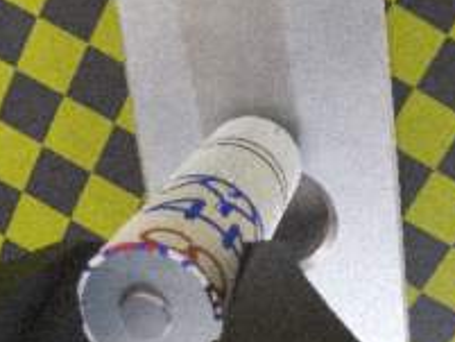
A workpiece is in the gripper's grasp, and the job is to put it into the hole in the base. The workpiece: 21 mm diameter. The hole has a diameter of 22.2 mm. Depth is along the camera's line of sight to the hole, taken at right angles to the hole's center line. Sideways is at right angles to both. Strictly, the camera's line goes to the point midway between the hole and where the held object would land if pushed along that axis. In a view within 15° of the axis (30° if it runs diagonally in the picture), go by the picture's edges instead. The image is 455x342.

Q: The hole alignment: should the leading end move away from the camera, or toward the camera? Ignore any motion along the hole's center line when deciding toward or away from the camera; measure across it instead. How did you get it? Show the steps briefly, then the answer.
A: Leading end at (252, 164), hole at (279, 223)
Gap along the axis ≈ 4.1 mm
Pushed straight in, it lands at (255, 158)
Its miss has a component of 52.9 px toward the camera
Scale that way ≈ 4.27 px/mm
Offset = 52.9 / 4.27 = 12.4 mm
Final answer: Away
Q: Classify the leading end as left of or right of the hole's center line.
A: Left
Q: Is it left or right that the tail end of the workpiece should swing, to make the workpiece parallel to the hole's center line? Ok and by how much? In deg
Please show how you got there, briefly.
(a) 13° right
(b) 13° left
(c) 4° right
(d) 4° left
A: Leading end at (252, 164)
50 mm back along its center line: (186, 256)
If it were straight, that would be at (209, 260)
The difference has a component of 22.3 px left
At about 6.38 px/mm, that's 22.3 / 6.38 = 3.5 mm
Its tail end leans asin(3.5 / 50) = 4° that way, so its leading end points right
Final answer: c
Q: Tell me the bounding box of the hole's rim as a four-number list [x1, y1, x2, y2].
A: [230, 176, 328, 268]
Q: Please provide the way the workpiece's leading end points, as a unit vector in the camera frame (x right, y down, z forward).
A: [0.11, -0.36, 0.92]
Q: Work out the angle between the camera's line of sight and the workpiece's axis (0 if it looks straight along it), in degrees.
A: 21
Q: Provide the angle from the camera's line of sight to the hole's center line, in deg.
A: 22
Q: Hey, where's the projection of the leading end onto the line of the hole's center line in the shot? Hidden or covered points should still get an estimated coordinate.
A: (277, 230)
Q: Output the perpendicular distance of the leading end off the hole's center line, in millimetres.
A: 15.8
